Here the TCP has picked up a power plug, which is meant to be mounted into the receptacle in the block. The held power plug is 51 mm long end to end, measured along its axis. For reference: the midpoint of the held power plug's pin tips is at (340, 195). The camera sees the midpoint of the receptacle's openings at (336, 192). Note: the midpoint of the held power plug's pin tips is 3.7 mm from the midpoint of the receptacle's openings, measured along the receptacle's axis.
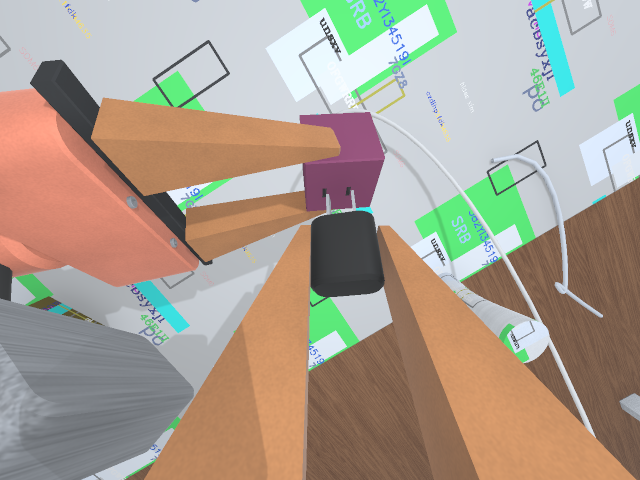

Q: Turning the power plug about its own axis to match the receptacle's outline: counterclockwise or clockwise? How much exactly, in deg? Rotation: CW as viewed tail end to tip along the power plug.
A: 12.5 degrees clockwise

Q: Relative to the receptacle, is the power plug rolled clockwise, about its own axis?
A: No
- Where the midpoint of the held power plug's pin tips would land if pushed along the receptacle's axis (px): (339, 190)
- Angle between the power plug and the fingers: 17.7 degrees

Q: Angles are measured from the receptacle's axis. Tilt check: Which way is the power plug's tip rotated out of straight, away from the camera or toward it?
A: The tip is rotated 5.4° away from the camera.

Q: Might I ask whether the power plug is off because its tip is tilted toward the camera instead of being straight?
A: No

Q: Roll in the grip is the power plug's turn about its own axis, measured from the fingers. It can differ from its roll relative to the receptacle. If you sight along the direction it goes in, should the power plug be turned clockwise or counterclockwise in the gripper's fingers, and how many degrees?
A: Clockwise, 12.5 degrees

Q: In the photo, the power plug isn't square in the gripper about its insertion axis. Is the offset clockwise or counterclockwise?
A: Counterclockwise
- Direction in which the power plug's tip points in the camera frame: [-0.01, -0.83, 0.56]

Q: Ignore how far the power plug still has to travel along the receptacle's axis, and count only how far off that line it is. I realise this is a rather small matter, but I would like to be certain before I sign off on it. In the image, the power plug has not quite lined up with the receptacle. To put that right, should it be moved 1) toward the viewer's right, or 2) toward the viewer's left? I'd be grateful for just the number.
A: 2

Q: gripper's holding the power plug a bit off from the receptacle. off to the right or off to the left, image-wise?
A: to the right

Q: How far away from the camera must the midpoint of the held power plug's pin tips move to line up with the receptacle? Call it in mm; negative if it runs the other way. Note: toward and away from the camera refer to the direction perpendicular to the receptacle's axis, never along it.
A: 1
